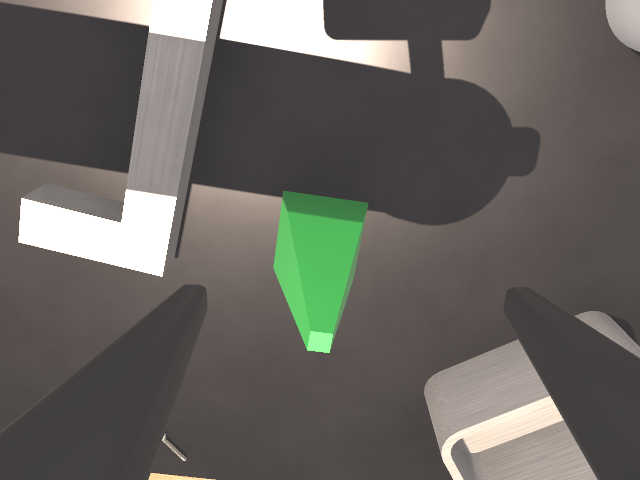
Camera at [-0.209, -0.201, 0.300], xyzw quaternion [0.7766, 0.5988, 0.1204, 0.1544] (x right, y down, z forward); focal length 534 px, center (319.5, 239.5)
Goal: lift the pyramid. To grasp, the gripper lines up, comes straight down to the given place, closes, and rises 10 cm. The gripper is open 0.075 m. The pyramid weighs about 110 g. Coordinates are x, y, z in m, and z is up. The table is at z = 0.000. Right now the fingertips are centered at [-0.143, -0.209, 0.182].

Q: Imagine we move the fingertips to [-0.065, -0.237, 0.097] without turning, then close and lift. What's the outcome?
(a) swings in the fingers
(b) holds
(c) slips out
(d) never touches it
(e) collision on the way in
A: d
